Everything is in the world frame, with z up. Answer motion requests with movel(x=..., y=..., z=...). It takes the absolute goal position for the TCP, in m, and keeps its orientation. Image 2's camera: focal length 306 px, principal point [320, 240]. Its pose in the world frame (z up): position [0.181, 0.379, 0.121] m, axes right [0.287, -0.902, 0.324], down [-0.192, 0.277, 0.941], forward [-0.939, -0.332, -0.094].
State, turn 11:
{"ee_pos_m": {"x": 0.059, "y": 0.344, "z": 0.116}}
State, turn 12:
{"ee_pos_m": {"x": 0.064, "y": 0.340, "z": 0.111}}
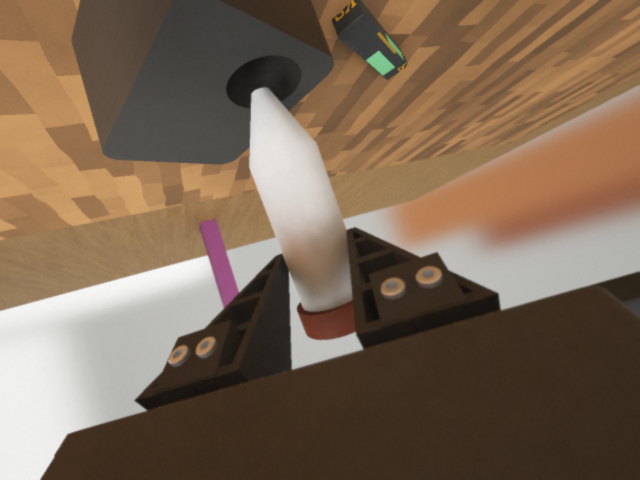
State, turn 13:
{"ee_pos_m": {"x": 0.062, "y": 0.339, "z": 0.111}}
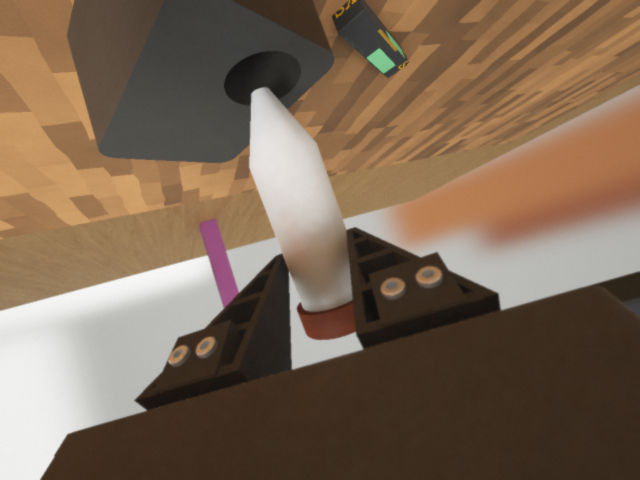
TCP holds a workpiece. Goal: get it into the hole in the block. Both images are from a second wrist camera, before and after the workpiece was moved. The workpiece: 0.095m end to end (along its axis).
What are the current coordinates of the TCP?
{"x": 0.062, "y": 0.339, "z": 0.111}
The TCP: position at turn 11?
{"x": 0.059, "y": 0.344, "z": 0.116}
